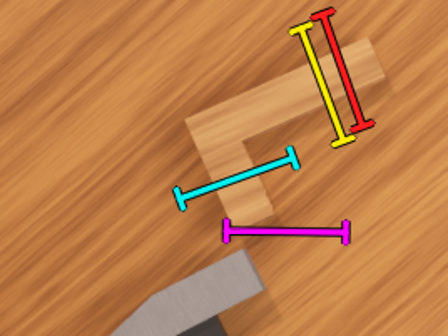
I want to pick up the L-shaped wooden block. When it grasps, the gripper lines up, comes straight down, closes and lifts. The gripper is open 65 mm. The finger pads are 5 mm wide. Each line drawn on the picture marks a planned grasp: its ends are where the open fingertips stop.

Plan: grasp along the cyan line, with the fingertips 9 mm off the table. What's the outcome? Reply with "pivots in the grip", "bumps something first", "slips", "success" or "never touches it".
success
